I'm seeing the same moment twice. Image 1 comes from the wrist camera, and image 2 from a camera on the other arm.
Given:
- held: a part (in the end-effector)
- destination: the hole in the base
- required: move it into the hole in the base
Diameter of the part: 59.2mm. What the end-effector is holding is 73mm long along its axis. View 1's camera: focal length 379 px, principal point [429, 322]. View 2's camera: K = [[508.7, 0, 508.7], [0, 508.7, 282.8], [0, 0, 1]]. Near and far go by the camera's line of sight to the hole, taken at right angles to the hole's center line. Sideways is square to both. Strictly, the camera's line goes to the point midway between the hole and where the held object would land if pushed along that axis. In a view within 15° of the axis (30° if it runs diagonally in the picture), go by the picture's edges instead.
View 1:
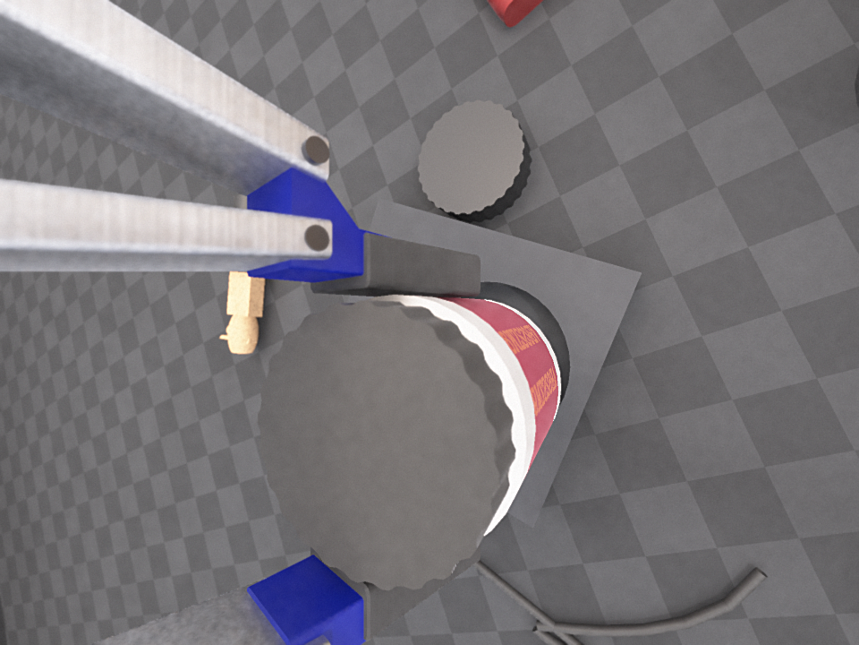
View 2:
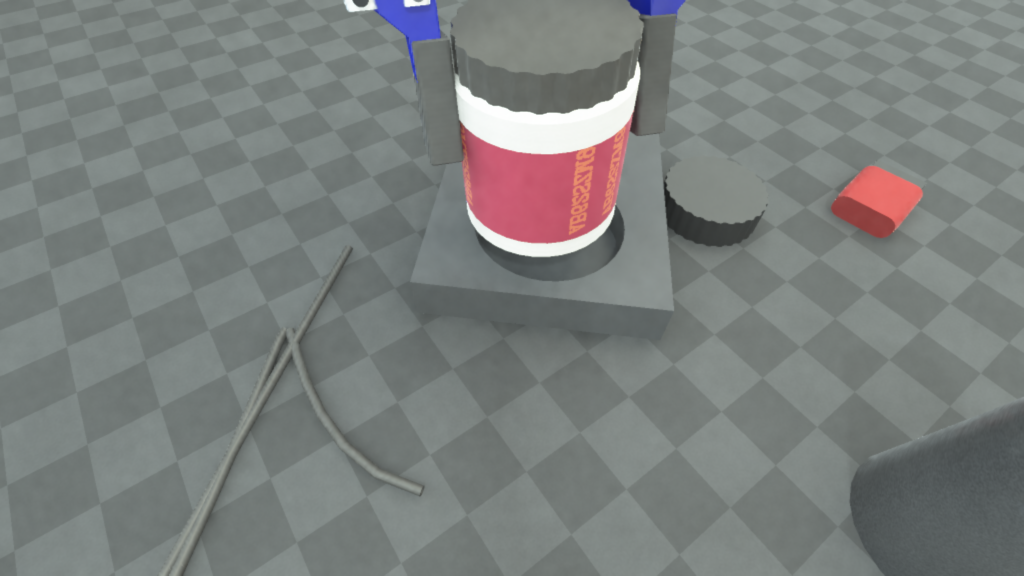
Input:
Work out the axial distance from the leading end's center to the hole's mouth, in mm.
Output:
12.6 mm
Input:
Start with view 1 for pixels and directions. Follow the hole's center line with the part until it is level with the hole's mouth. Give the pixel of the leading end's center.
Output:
[487, 375]
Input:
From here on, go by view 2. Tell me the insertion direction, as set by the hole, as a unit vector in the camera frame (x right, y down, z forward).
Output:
[-0.01, 0.61, 0.79]
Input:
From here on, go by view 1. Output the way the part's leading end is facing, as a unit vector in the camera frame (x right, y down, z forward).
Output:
[0.43, -0.04, 0.90]
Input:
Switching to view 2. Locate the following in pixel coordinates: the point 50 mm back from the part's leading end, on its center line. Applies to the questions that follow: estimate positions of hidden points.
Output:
[543, 93]
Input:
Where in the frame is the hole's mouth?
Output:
[549, 222]
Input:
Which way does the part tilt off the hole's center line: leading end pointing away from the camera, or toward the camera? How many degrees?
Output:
away, 1 degree
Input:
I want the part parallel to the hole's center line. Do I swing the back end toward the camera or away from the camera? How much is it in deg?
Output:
away, 1 degree
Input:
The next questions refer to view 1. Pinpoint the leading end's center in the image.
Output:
[477, 379]
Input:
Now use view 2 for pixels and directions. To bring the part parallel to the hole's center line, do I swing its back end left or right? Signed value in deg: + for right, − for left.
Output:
2
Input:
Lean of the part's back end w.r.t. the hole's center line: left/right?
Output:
left
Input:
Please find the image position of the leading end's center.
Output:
[540, 204]
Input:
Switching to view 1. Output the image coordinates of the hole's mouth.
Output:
[484, 362]
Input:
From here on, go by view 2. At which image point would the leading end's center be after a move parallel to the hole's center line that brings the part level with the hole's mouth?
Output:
[538, 226]
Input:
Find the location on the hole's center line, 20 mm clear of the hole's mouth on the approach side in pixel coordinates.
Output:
[553, 186]
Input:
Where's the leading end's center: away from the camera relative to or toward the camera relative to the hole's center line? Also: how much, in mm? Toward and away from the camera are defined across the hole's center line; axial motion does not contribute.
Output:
toward, 2.8 mm
